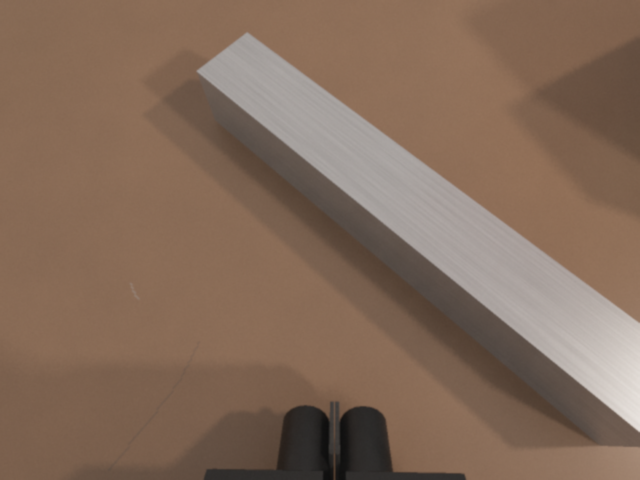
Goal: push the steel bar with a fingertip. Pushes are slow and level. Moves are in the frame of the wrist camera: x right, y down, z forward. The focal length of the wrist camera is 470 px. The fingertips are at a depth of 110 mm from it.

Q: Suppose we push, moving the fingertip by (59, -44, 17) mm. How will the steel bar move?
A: It slides, and turns counterclockwise by about 30° (seen from above).
